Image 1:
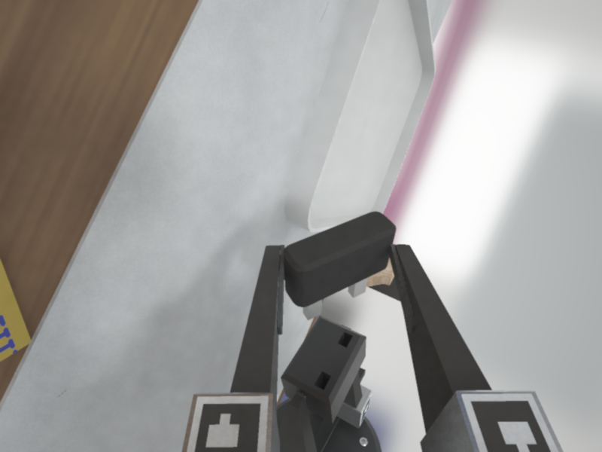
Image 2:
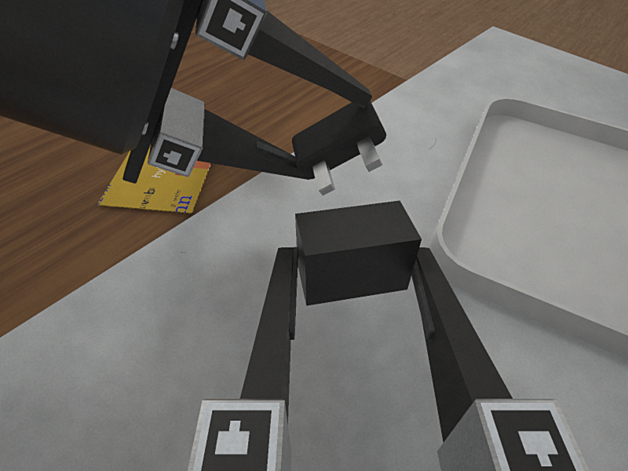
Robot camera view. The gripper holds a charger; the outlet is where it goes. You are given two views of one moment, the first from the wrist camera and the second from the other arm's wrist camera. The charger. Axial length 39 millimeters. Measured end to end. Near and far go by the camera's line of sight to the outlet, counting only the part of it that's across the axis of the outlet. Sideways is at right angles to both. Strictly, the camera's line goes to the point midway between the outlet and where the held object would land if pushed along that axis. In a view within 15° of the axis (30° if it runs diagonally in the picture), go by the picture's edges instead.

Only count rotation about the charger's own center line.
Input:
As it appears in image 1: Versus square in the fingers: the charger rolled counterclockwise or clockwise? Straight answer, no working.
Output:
Counterclockwise
